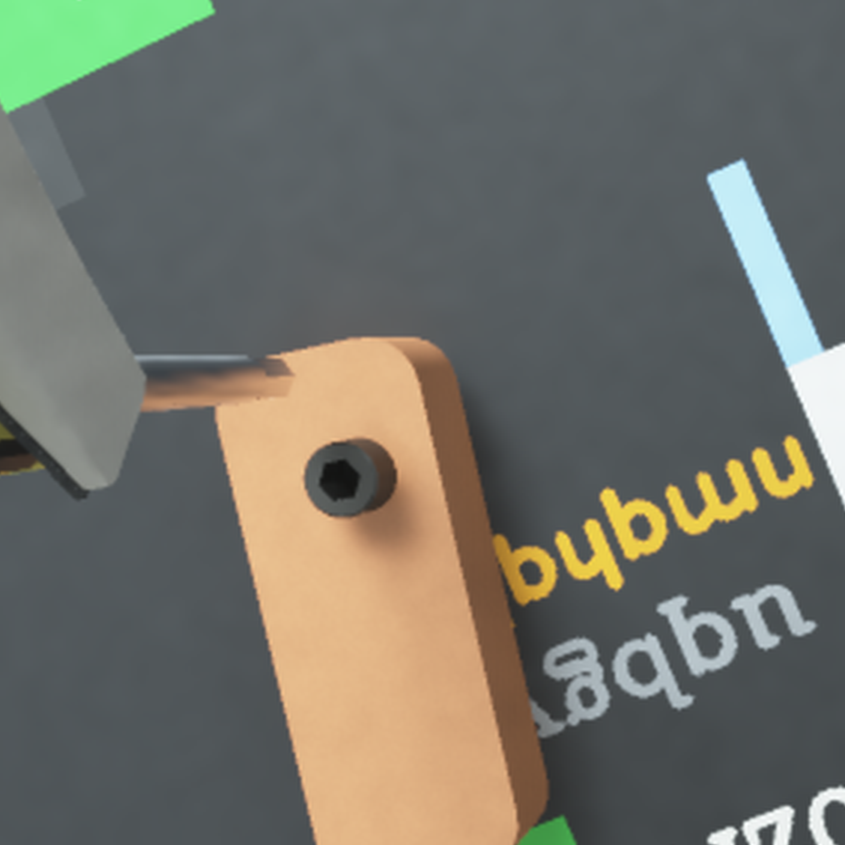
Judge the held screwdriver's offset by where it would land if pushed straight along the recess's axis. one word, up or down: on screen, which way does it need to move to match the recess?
down

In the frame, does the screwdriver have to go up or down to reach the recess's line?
It has to go down in the frame.

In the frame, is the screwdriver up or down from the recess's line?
It's up from the line in the frame.

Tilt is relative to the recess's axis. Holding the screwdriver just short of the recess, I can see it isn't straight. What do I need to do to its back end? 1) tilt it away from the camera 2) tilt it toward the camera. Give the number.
1

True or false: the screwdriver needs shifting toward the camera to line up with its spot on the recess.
True
